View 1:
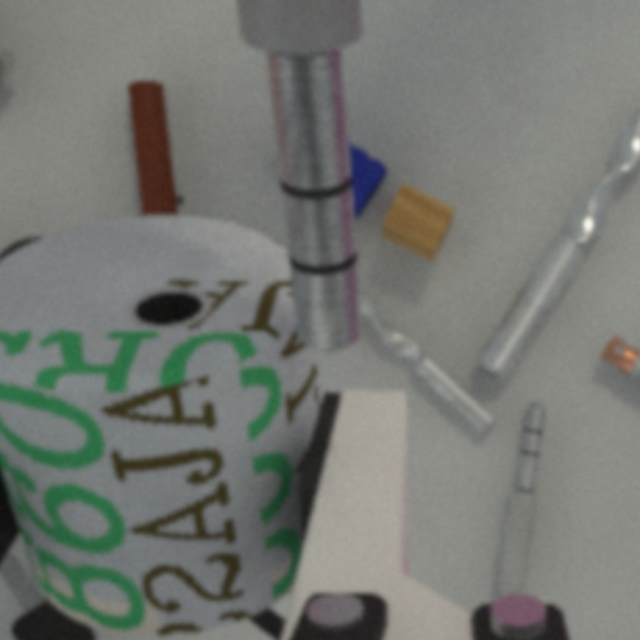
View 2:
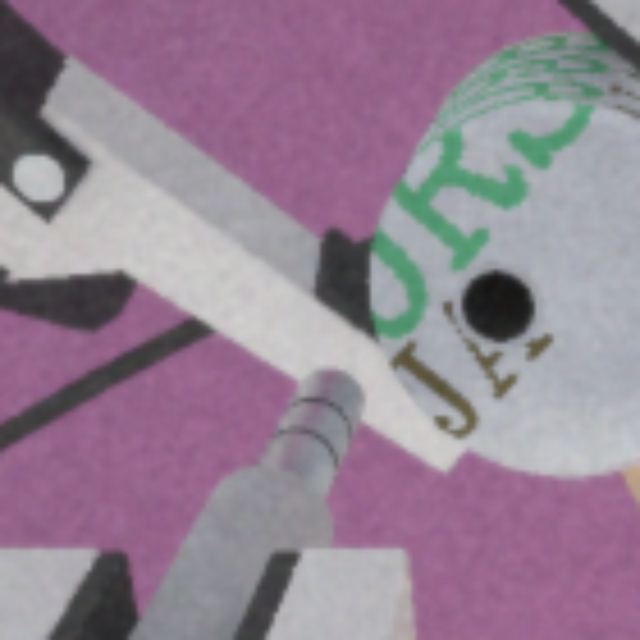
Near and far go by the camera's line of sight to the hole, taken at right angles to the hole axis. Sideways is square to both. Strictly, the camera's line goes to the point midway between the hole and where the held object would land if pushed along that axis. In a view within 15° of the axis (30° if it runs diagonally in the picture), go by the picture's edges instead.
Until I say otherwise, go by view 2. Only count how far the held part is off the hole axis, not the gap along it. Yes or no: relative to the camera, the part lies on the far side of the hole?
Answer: Yes
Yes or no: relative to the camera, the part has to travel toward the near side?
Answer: Yes
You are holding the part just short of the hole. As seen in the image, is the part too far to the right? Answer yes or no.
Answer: No
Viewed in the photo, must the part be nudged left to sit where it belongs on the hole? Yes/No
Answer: No
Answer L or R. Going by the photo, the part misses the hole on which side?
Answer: L
